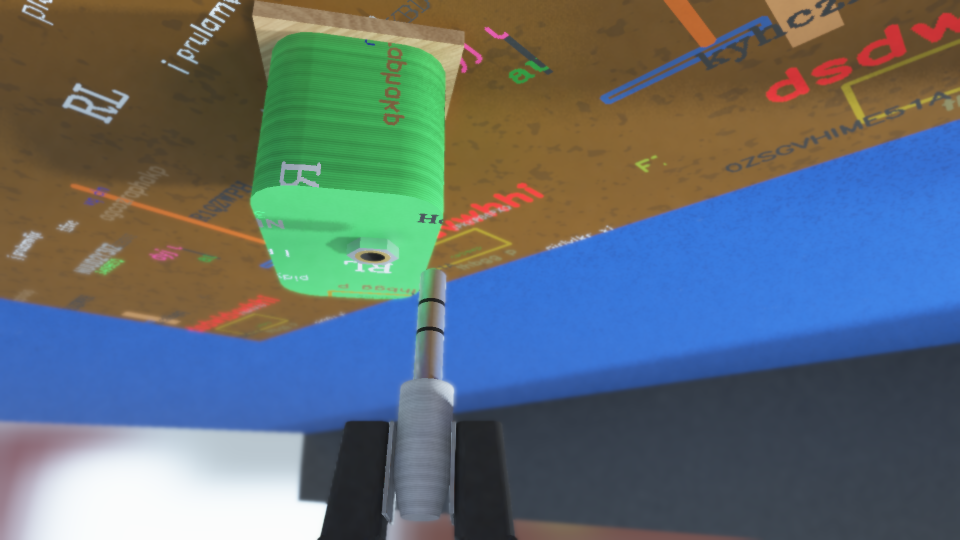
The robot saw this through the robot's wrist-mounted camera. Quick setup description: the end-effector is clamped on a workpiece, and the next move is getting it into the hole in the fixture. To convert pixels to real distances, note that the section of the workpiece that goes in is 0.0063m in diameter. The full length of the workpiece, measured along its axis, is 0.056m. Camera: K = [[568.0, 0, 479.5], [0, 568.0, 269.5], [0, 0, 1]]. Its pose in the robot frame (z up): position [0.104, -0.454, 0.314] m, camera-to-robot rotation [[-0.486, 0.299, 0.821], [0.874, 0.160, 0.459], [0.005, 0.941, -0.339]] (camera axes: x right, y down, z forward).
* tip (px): [433, 273]
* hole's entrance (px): [372, 256]
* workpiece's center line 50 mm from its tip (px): [421, 484]
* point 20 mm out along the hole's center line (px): [368, 329]
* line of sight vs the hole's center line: 69.2°
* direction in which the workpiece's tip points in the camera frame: [0.00, -0.83, 0.56]
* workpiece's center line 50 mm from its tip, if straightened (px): [428, 491]
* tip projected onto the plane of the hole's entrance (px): [434, 240]

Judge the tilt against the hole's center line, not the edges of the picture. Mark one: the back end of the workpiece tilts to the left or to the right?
left

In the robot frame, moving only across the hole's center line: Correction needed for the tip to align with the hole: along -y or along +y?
-y

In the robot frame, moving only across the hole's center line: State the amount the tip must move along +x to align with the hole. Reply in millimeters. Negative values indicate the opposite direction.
19

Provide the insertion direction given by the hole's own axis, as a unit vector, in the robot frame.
[0.00, 0.00, -1.00]

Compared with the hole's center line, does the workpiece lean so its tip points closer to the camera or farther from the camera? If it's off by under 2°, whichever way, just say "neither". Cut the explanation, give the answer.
farther

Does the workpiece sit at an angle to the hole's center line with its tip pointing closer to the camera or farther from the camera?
farther

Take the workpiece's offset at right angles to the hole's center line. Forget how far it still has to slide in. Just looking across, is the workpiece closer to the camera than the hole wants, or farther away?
closer

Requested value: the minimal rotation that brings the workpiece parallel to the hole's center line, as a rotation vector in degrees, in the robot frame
[-7, 12, 0]
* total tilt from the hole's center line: 13.9°
